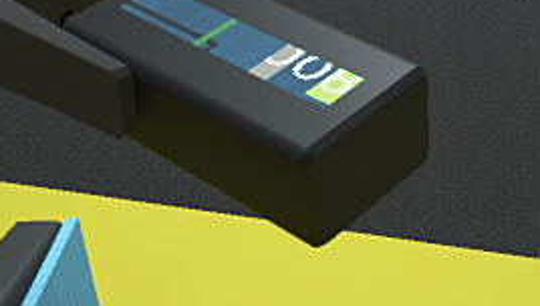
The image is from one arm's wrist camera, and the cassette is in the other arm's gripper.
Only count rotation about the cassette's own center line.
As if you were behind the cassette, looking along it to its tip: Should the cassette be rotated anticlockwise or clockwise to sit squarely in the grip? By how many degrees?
11° anticlockwise

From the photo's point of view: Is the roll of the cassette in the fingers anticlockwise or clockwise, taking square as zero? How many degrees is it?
11° anticlockwise

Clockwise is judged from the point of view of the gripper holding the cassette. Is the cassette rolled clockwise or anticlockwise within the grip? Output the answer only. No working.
Clockwise

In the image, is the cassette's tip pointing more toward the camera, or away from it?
Toward
